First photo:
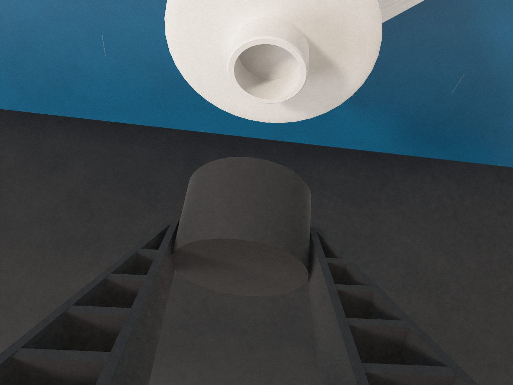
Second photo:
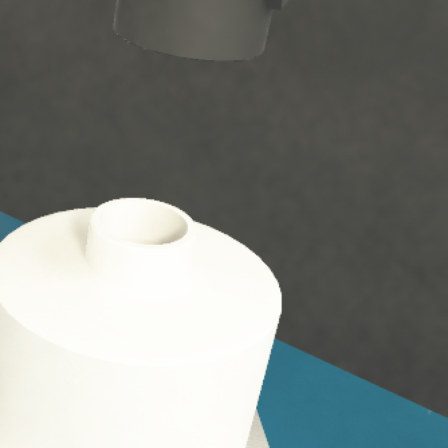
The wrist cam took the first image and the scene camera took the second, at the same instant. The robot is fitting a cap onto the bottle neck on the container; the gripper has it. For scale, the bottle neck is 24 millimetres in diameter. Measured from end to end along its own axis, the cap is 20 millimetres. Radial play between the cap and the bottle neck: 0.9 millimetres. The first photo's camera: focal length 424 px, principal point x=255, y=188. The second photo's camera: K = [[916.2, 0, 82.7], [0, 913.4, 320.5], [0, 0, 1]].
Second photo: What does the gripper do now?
Tilt the cap's tail end 3° to the near side, pivoting on its leading end. Shift the cap 3.4 mm left and 5.3 mm to the near side. Then slide it straight on.
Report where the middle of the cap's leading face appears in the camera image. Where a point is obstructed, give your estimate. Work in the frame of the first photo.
x=249, y=194
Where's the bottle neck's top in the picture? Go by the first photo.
x=267, y=73
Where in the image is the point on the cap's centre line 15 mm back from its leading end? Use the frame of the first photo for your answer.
x=242, y=249
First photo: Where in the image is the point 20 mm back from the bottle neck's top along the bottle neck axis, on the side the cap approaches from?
x=260, y=120
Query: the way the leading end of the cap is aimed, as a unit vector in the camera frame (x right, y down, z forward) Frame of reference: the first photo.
[0.10, -0.82, 0.56]
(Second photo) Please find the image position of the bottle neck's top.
x=143, y=222
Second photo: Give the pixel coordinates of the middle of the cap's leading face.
x=188, y=38
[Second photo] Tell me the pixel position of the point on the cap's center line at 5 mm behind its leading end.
x=192, y=12
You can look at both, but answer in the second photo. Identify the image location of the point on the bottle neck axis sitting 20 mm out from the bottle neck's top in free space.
x=156, y=138
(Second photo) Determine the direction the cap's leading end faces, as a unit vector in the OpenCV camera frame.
[-0.12, 0.84, 0.53]
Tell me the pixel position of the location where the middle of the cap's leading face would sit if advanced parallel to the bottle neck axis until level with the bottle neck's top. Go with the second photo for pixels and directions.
x=160, y=213
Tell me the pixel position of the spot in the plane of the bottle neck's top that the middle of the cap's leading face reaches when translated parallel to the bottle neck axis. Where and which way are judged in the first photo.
x=264, y=89
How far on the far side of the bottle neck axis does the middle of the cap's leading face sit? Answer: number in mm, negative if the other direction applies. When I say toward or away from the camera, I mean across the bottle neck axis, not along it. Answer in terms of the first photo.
6.3
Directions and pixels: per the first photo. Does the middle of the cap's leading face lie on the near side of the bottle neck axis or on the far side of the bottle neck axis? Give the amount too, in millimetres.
6.3 mm to the far side
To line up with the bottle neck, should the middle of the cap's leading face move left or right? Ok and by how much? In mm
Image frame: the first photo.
0.1 mm right
